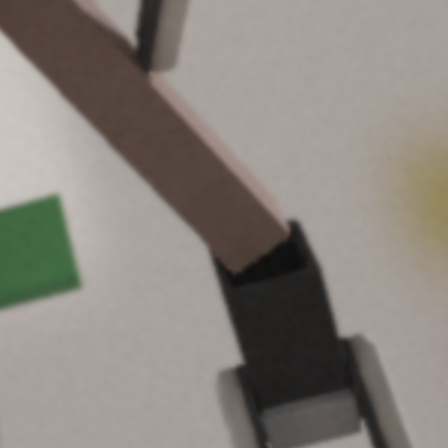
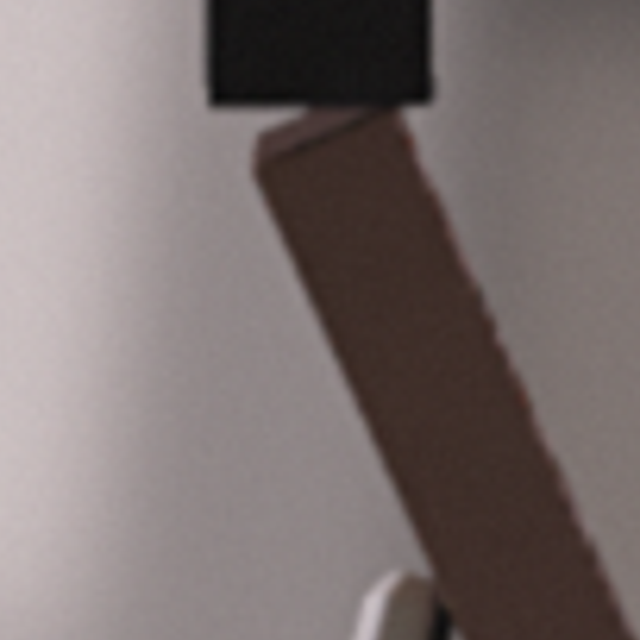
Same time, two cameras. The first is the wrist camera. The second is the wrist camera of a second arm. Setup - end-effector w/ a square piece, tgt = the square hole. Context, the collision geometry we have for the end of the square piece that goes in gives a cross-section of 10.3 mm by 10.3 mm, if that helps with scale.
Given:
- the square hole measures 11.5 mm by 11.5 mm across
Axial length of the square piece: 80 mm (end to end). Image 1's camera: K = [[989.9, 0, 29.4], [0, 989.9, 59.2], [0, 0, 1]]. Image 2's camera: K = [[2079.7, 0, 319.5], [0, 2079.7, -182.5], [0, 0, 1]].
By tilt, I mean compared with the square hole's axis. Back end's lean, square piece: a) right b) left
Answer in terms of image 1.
b
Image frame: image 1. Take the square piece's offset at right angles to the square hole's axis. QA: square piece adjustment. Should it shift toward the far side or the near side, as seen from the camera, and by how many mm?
Near side, 1.6 mm
